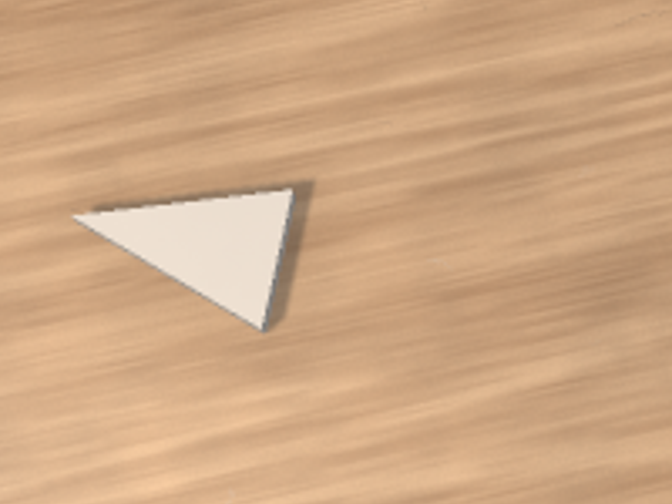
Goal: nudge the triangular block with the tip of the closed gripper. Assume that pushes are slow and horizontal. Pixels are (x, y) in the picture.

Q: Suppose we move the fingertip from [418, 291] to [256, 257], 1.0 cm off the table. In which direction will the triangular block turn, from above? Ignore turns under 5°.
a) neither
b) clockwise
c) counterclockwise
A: a
